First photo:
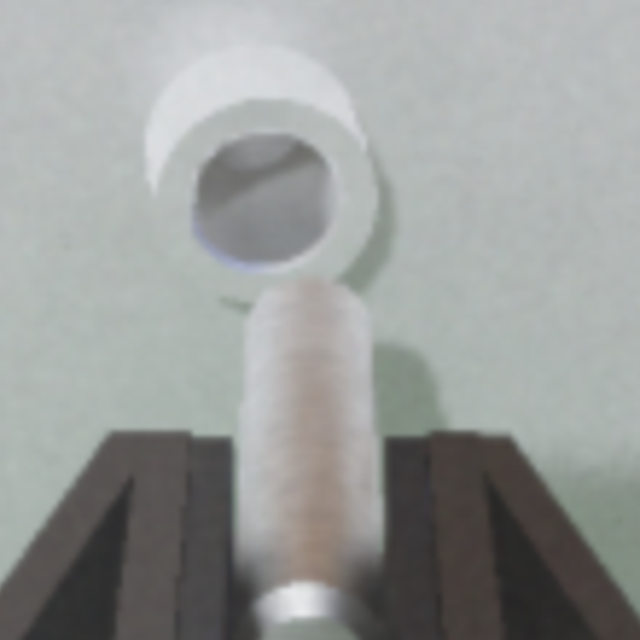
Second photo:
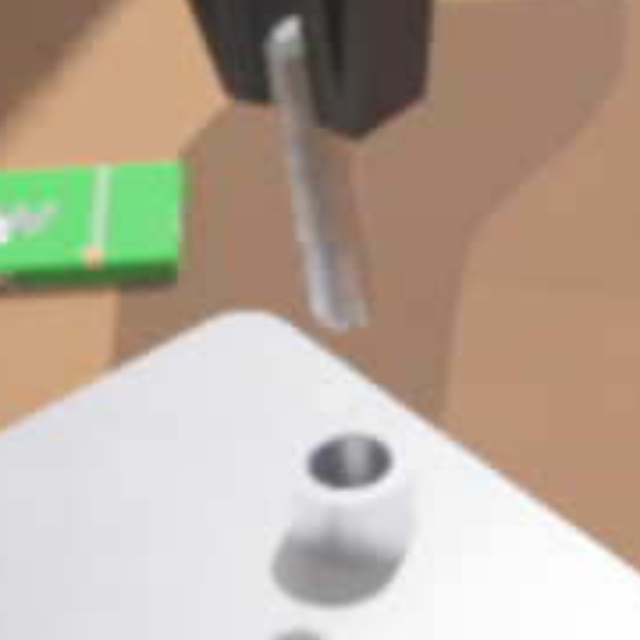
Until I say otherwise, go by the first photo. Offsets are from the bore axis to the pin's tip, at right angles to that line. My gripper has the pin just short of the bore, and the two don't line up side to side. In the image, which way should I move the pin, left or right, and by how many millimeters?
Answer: Left, 0.7 mm
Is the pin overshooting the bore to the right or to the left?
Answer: right
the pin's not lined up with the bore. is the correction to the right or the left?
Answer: to the left
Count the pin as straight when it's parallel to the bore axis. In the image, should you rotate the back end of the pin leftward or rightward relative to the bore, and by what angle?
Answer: Rightward, 6.2°
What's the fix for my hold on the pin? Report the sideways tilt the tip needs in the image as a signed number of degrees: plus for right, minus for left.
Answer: -6.2°
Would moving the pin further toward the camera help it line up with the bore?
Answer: No
